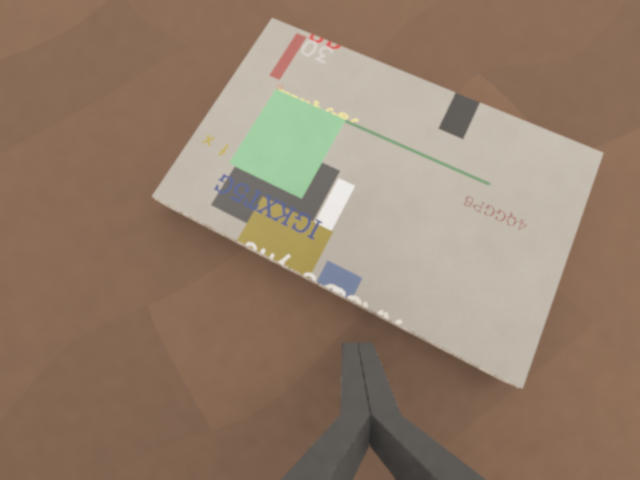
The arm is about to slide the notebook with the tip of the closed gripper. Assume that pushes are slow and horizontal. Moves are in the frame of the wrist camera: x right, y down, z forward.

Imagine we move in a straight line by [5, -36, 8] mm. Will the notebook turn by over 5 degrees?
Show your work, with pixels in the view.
The push goes from [357, 355] to [368, 243].
In the view, it goes mostly up.
The center of mass is at [375, 181].
The push's line passes through the center of mass.
Pushing up, through the center of mass, slides it with almost no turn.
Answer: No.
